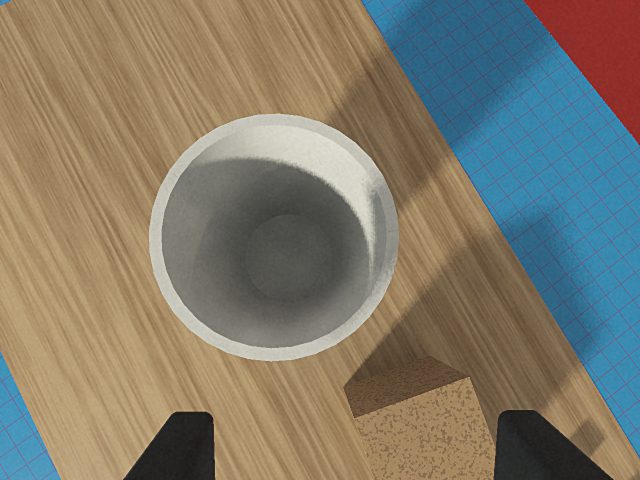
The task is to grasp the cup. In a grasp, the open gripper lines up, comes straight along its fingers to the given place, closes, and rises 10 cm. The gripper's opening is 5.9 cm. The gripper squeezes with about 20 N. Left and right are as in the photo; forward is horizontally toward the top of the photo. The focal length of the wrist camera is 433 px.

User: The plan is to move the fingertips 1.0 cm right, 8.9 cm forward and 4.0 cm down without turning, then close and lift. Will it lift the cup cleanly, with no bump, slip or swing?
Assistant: No.
